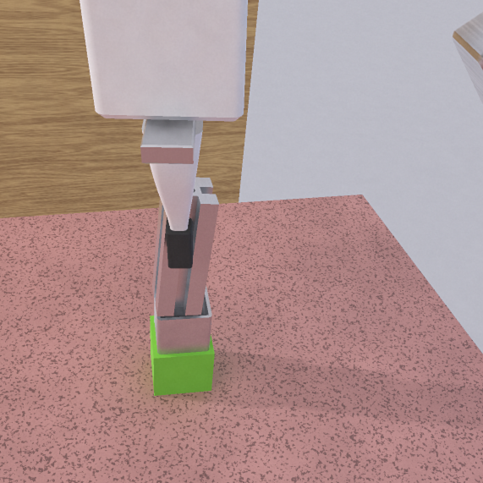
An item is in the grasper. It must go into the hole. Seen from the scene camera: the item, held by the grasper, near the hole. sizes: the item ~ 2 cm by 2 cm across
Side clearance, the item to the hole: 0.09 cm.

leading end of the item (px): (176, 300)
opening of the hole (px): (182, 300)
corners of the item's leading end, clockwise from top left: (152, 287), (194, 286), (201, 314), (157, 316)
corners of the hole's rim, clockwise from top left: (157, 286), (202, 284), (208, 315), (160, 318)
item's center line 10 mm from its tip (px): (178, 284)
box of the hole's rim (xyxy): [157, 284, 208, 318]
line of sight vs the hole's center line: 48°
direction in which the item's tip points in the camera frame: [-0.18, 0.76, 0.63]
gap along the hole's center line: 2 mm
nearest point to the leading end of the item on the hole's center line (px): (182, 298)
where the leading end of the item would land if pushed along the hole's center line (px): (176, 303)

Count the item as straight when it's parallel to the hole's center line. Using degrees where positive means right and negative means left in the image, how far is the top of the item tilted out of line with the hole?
4°

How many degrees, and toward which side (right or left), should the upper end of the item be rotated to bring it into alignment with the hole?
4° to the left

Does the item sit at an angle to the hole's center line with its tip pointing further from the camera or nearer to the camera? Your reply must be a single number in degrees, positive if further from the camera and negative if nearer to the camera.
-1

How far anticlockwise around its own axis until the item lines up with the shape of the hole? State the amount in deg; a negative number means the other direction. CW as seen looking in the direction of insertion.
-3

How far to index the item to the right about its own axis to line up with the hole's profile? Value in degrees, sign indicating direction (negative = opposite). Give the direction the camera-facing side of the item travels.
-3

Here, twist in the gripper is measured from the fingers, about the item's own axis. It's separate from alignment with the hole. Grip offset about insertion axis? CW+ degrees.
-11°

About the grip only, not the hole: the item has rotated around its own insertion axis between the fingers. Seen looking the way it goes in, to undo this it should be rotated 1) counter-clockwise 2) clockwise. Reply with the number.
2

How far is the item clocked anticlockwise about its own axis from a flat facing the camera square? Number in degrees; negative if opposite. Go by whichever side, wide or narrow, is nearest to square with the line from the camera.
13
